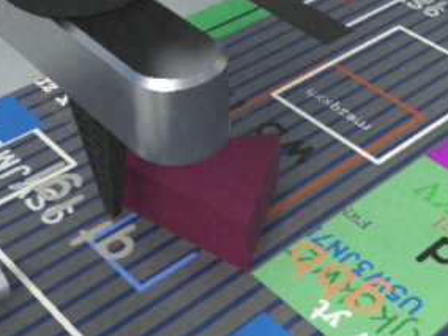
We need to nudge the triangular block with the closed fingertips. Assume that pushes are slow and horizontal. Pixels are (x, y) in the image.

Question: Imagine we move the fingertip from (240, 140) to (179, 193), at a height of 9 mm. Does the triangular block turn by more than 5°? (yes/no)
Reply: yes
